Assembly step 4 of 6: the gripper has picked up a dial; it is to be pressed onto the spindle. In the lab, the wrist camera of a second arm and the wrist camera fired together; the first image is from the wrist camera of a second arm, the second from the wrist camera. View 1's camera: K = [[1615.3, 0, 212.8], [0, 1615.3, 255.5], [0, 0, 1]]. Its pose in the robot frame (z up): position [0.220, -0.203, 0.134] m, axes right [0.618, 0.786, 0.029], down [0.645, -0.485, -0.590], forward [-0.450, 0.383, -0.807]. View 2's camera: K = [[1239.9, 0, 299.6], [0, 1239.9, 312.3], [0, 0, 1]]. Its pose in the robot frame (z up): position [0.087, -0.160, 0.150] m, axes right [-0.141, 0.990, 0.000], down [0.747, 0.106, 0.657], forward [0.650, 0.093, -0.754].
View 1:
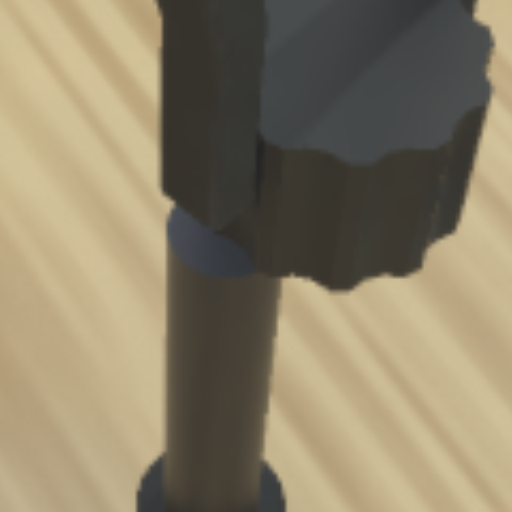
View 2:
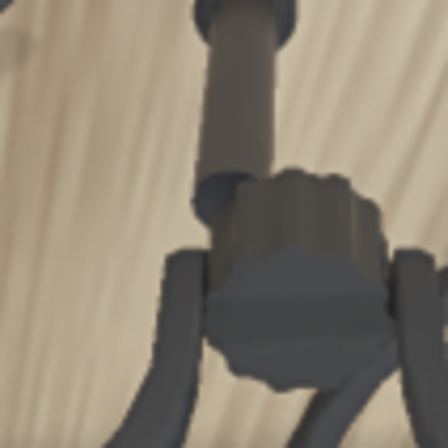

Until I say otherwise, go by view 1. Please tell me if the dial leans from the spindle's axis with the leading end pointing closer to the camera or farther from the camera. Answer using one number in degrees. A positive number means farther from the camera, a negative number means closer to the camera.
0
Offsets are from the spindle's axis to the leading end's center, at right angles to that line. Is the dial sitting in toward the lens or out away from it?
out
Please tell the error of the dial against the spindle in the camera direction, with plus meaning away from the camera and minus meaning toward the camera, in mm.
+4 mm
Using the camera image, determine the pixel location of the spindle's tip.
(227, 228)
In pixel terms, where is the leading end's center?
(330, 181)
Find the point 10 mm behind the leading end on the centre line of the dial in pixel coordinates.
(343, 88)
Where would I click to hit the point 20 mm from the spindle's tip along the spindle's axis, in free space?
(238, 35)
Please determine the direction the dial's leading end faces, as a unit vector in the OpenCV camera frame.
[-0.03, 0.59, 0.80]
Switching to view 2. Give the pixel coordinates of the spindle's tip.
(231, 204)
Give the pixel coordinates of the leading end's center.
(298, 241)
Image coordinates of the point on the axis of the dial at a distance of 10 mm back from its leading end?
(298, 300)
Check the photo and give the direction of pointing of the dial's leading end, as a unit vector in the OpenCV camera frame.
[0.00, -0.65, 0.76]
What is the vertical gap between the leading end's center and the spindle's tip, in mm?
2 mm
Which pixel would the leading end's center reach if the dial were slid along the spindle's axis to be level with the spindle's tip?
(298, 229)
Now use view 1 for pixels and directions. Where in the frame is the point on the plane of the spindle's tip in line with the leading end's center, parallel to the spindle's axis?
(327, 199)
